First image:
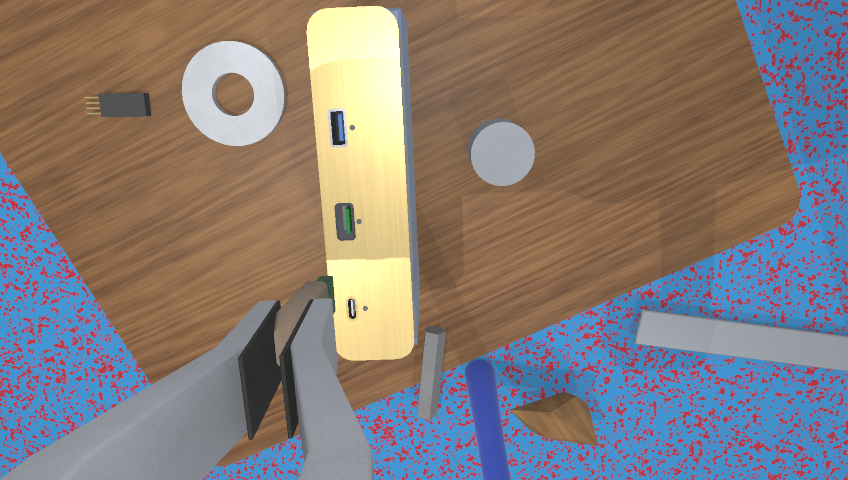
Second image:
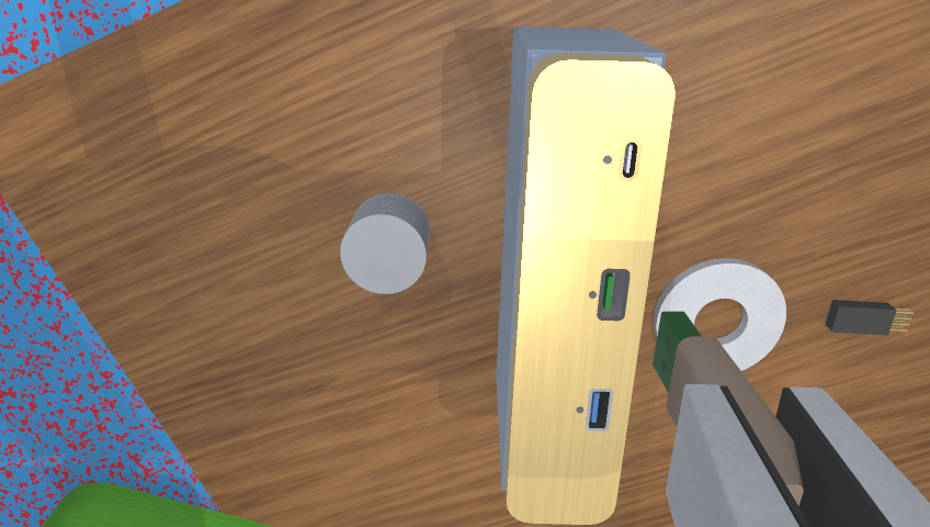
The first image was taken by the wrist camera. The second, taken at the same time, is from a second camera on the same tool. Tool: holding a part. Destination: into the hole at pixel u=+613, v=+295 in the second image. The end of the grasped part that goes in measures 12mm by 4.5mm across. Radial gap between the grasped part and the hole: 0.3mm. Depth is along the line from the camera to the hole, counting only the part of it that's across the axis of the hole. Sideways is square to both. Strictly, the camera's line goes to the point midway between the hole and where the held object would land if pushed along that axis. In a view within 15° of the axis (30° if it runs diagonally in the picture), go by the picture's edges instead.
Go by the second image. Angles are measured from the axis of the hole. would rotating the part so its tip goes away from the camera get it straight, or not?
yes
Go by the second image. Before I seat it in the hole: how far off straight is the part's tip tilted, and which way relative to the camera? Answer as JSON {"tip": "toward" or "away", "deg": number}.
{"tip": "toward", "deg": 4}
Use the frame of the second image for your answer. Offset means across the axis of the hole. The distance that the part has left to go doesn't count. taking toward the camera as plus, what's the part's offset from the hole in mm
+11.1 mm
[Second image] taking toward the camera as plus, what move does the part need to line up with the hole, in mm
-11.1 mm
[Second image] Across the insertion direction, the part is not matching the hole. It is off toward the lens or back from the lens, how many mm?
Toward the lens, 11.1 mm.
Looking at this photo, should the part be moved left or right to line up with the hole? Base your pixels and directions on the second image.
It should be moved left.
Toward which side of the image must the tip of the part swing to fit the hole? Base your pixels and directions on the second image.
Right
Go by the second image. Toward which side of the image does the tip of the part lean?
Left
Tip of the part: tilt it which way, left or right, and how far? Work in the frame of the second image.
3° to the right
